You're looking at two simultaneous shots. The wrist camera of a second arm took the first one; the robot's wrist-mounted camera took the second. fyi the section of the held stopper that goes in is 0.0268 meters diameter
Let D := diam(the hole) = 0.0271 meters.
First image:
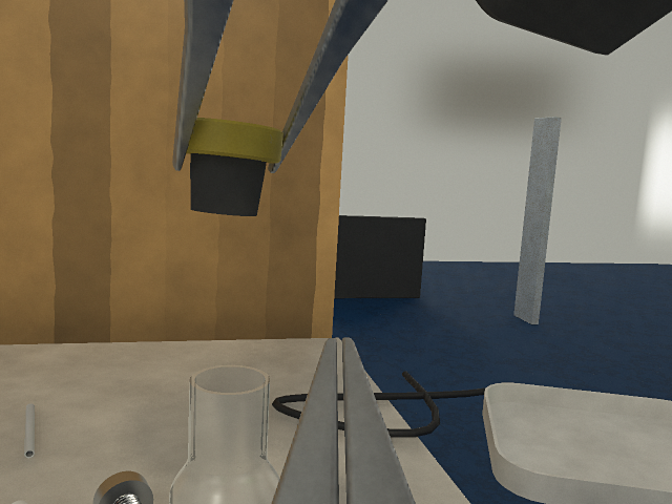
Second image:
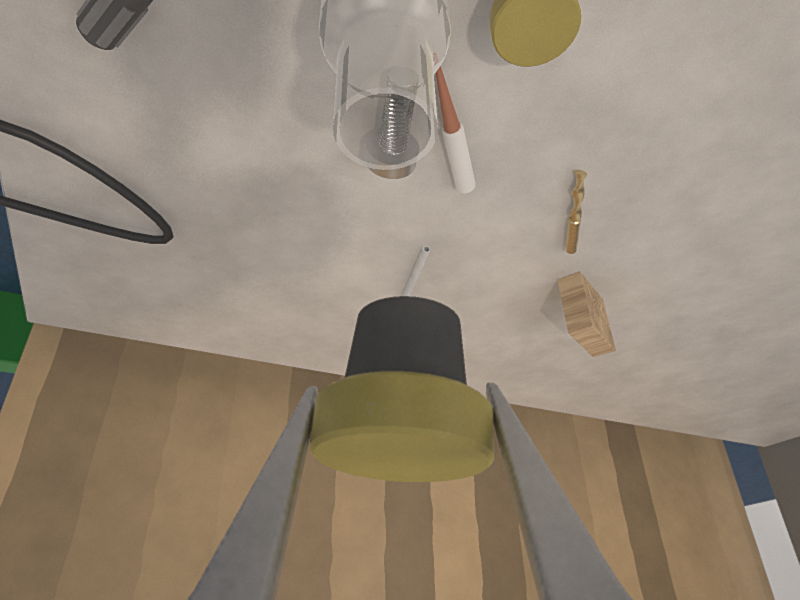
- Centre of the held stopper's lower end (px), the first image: [224, 212]
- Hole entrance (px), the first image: [230, 379]
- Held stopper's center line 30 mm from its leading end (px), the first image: [231, 130]
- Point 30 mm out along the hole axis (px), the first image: [232, 304]
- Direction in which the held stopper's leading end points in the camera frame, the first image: [-0.11, 0.99, 0.10]
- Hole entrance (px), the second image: [385, 131]
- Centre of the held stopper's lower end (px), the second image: [408, 323]
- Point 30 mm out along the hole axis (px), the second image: [386, 209]
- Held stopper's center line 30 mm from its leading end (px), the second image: [401, 451]
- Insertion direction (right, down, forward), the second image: [-0.02, -0.85, 0.53]
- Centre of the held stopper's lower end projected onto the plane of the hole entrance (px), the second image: [402, 129]
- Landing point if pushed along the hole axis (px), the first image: [219, 382]
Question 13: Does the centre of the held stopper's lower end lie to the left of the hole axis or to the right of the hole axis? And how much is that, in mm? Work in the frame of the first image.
Left, 4 mm
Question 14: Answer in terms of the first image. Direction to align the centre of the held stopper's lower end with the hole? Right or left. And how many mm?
Right, 4 mm
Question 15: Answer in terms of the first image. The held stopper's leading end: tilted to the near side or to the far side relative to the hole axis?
Near side
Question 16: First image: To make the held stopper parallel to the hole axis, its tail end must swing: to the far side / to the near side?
Near side
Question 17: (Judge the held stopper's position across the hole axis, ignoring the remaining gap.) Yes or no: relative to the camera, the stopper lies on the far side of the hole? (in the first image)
No
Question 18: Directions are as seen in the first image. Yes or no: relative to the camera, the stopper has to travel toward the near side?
No
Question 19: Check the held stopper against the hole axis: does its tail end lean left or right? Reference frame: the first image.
Right
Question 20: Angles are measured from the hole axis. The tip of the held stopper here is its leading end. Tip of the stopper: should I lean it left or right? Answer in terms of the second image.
Left.
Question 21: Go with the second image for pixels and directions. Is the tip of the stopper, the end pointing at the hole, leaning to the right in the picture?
Yes
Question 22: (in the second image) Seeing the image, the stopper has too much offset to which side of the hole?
The right
